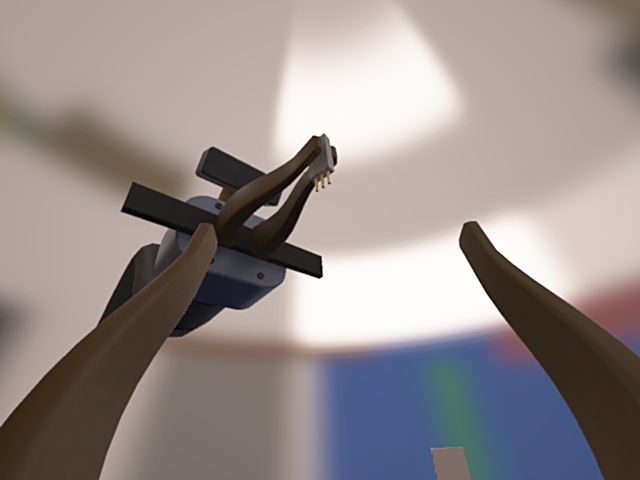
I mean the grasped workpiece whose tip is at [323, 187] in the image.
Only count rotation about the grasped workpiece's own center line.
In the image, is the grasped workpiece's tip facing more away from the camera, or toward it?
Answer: Toward

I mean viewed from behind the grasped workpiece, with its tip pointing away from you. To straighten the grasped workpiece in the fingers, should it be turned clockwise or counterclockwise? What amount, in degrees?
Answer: 12° clockwise
